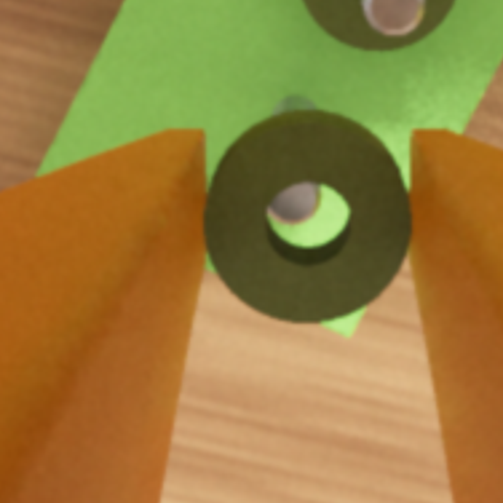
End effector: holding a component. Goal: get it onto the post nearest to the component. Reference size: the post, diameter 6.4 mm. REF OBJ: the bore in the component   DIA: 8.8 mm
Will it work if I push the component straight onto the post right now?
Not yet. Move the component 2 mm left. Then slide it straight on.

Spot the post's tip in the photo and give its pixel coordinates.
(292, 198)

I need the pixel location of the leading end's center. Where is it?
(307, 206)

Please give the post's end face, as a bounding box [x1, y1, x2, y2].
[268, 175, 315, 221]

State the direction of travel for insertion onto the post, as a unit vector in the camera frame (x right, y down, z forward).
[-0.05, -0.17, 0.98]

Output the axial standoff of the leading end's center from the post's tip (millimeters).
1

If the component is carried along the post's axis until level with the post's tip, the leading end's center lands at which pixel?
(307, 202)

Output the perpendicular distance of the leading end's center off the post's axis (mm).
2
